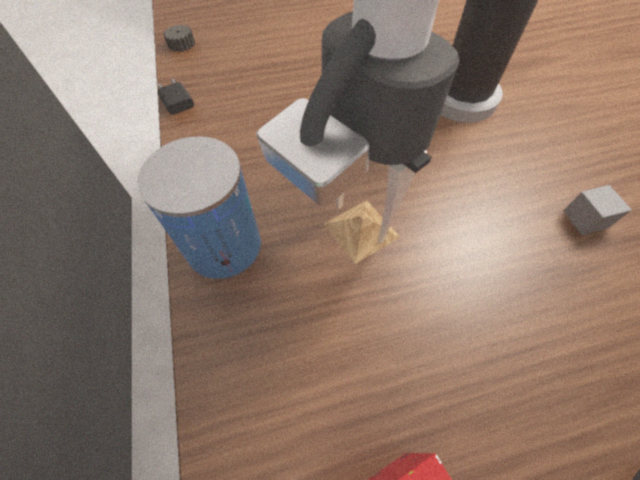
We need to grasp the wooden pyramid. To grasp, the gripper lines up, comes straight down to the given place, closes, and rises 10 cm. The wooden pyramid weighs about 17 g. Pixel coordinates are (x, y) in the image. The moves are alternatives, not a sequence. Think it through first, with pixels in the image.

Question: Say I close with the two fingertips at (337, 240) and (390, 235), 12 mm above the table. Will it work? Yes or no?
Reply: Way in: clear.
The fingers overlap it by 4 mm from their tips.
They meet a corner or a slope.
That's too steep for friction to hold.
Answer: No

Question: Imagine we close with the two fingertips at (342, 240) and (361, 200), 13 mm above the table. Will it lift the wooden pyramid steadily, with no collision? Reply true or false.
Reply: Way in: clear.
The fingers overlap it by 8 mm from their tips.
They meet a corner or a slope.
That's too steep for friction to hold.
Answer: false
